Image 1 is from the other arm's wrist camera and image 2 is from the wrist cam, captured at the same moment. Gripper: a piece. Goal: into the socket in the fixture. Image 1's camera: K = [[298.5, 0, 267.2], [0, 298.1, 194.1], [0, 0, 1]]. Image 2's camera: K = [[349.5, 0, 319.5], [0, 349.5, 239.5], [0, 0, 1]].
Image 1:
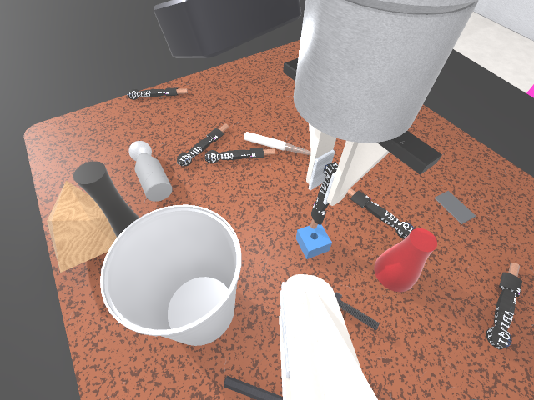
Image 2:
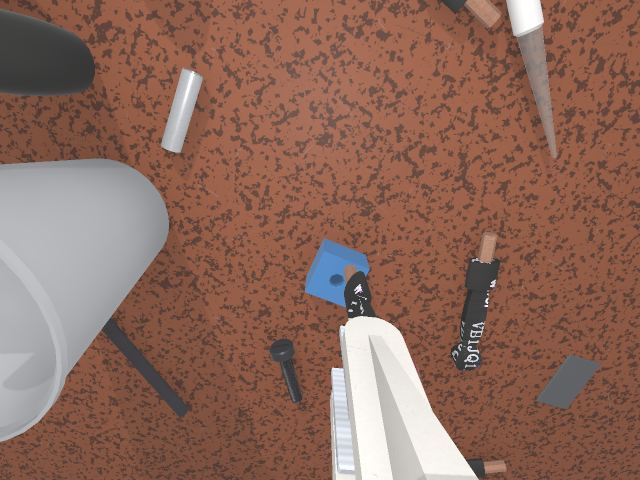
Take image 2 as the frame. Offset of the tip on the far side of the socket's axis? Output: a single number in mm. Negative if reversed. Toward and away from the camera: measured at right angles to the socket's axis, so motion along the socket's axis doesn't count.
-5.0
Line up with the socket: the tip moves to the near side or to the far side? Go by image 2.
far side
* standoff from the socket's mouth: 2.0 mm
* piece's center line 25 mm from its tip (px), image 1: (320, 207)
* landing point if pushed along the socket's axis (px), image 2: (350, 268)
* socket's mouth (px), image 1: (314, 236)
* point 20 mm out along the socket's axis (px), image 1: (318, 222)
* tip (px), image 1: (313, 226)
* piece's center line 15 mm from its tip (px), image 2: (355, 291)
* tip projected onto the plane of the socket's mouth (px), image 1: (313, 227)
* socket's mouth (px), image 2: (336, 280)
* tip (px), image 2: (350, 270)
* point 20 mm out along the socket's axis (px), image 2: (338, 308)
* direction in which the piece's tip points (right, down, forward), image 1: [-0.07, 0.60, 0.80]
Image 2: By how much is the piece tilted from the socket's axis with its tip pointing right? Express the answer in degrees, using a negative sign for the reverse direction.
-2.5
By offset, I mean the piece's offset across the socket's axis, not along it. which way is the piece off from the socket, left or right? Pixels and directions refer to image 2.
right
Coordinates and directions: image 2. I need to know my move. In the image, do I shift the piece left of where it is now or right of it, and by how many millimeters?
Left of it, 5.8 mm
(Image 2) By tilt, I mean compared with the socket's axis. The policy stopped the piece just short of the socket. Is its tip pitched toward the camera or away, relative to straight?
Its tip is pitched toward the camera.
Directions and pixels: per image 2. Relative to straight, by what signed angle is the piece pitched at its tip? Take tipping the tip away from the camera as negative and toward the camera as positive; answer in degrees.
+2.7°
